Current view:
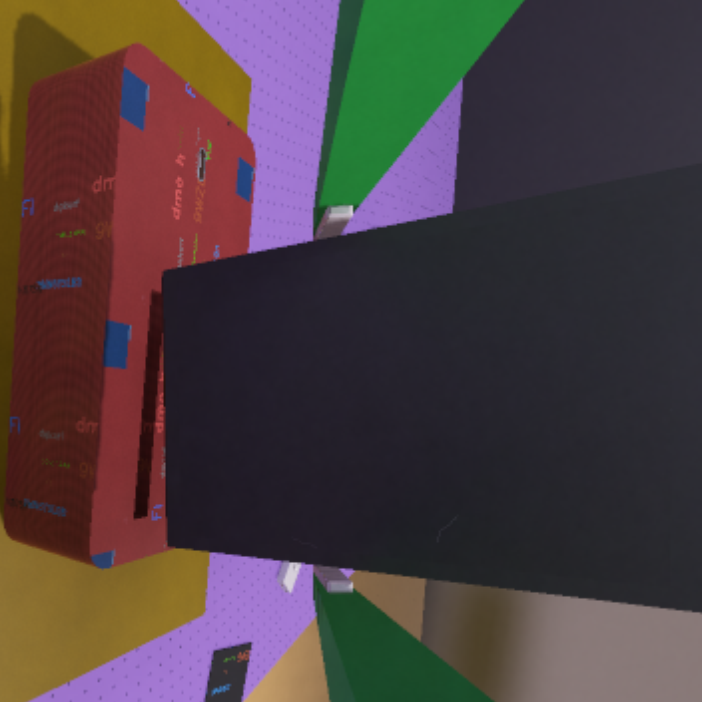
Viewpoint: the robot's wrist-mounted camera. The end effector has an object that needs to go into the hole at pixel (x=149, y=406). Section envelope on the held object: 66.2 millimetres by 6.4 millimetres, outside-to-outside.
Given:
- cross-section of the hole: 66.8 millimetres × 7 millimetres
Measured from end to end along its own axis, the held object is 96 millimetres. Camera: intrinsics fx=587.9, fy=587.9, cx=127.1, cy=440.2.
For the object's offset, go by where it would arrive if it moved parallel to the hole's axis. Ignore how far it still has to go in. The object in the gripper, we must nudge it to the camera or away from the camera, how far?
Away from the camera, 20.7 mm.
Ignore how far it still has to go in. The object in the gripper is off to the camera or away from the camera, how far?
To the camera, 20.7 mm.
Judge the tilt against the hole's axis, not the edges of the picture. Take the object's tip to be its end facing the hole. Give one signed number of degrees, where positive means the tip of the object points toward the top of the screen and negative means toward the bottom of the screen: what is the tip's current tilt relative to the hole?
-6
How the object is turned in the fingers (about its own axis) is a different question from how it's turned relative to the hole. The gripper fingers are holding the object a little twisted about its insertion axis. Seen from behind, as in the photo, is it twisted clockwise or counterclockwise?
Counterclockwise
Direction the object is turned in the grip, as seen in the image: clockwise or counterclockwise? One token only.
counterclockwise
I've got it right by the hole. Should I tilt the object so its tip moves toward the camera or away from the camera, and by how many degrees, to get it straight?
Tip away from the camera, 2°
